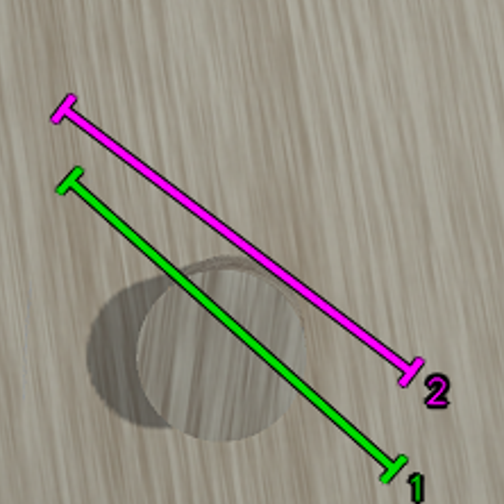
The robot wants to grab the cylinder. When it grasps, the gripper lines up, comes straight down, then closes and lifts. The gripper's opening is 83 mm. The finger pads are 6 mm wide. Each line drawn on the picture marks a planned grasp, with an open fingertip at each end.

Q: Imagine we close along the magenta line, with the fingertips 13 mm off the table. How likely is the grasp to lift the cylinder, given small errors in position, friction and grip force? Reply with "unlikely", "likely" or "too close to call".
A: unlikely
